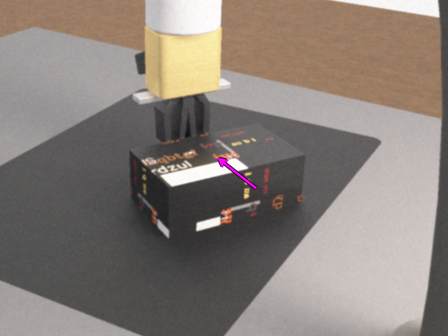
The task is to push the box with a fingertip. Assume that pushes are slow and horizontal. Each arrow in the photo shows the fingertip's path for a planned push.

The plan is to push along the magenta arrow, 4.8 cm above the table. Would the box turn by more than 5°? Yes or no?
No
